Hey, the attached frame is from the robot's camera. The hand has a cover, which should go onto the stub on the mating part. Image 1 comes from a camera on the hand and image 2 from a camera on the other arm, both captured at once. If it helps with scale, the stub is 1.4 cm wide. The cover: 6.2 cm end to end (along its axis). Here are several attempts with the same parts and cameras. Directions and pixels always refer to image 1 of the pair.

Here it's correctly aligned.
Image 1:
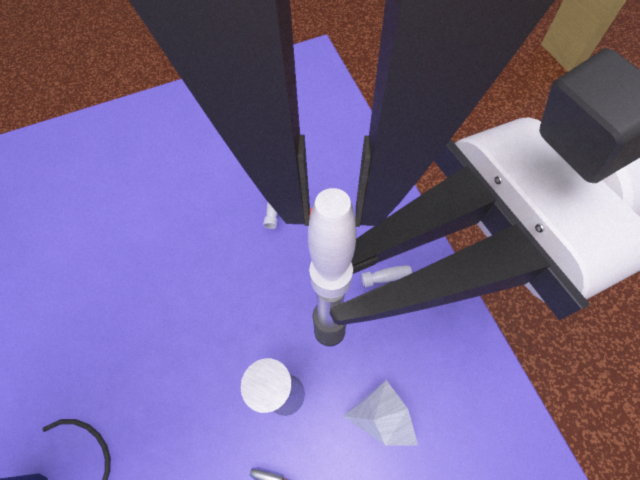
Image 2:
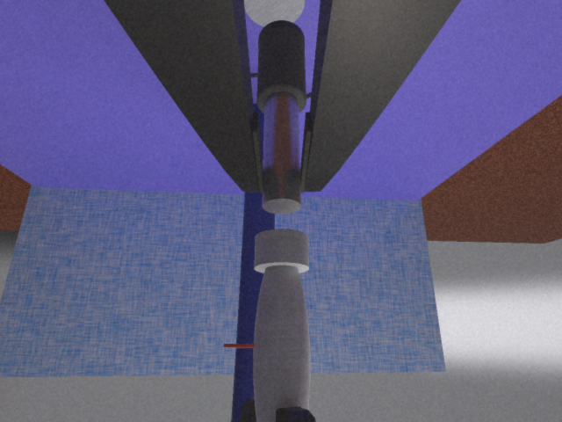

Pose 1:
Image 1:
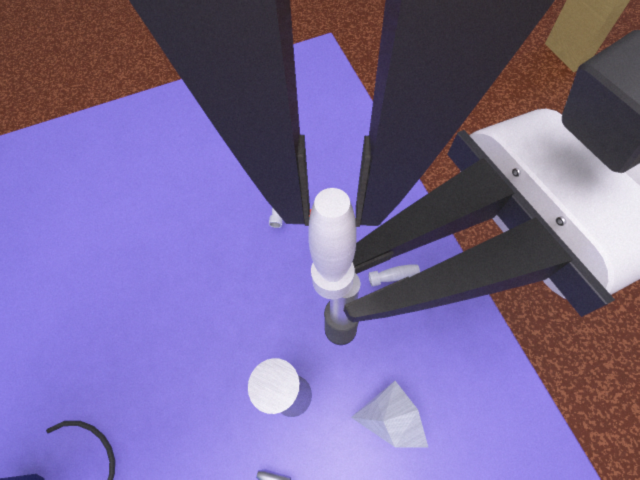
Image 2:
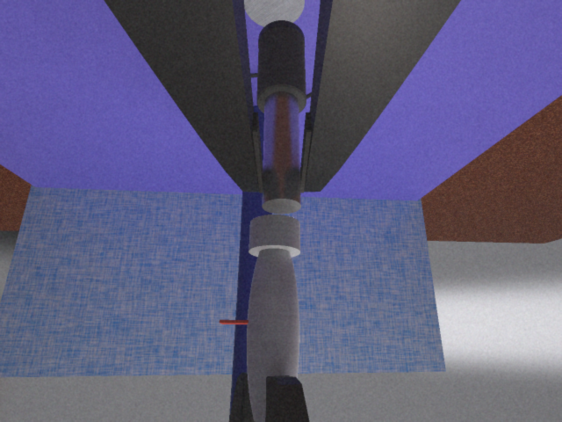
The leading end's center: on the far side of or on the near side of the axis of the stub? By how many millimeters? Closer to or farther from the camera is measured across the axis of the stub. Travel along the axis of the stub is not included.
0 mm
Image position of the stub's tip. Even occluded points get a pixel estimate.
(345, 283)
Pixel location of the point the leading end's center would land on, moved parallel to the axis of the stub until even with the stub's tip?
(332, 283)
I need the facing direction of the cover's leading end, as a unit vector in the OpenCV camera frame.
[0.03, 0.47, 0.88]
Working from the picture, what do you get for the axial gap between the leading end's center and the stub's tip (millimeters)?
4 mm

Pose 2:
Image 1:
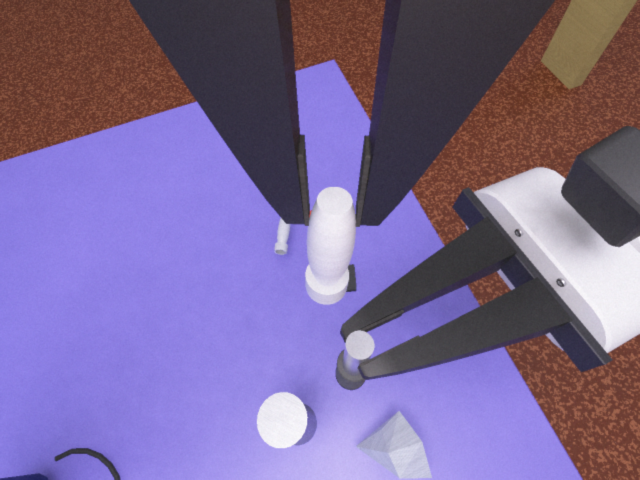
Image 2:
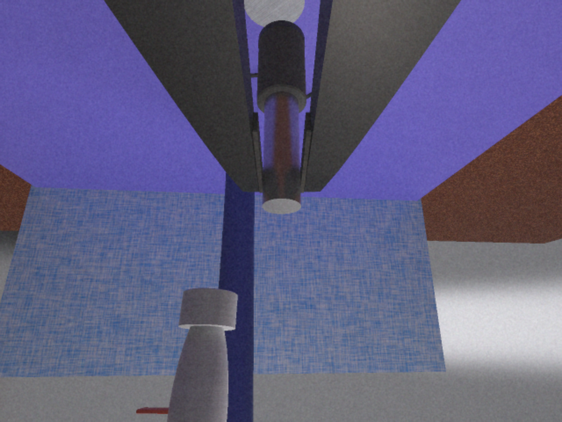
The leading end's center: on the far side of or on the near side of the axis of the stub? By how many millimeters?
Far side, 16 mm
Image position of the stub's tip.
(360, 344)
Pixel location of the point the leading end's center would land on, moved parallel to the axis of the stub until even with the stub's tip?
(326, 307)
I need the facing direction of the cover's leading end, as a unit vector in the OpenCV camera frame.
[-0.03, 0.52, 0.86]
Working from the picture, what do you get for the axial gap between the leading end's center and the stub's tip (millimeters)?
30 mm

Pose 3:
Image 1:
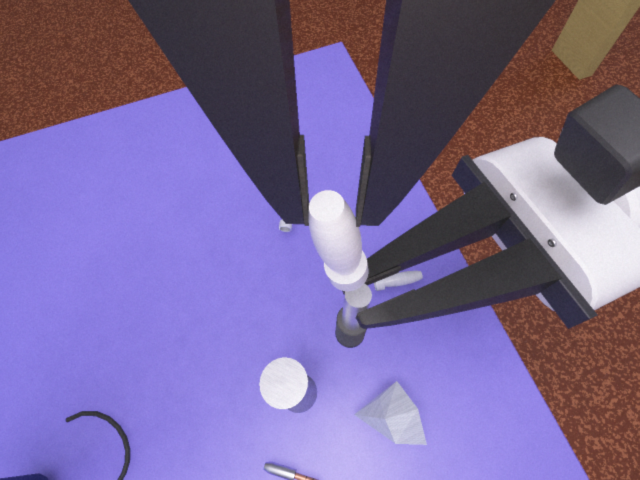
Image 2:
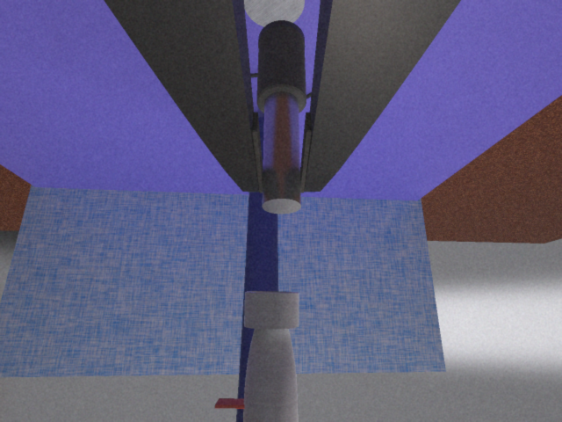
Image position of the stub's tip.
(358, 294)
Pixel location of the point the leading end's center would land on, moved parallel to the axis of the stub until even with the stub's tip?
(345, 293)
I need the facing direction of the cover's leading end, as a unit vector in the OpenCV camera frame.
[0.17, 0.40, 0.90]
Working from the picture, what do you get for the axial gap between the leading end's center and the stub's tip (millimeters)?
29 mm
